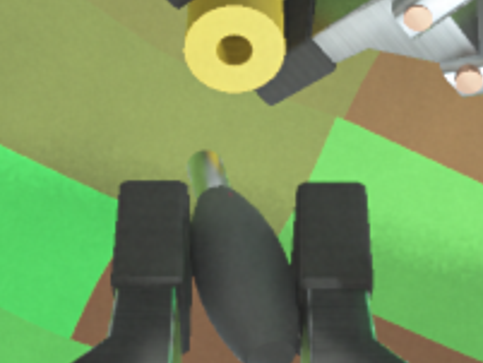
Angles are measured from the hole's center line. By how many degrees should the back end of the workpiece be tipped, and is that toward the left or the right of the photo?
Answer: 14°, toward the left.
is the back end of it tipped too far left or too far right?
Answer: right
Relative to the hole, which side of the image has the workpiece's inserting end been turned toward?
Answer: Left
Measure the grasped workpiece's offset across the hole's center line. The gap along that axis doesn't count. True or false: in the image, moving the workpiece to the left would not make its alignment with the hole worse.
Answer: False
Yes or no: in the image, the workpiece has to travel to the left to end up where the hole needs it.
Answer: No
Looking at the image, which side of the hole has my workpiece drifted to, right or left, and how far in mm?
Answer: Left, 4 mm
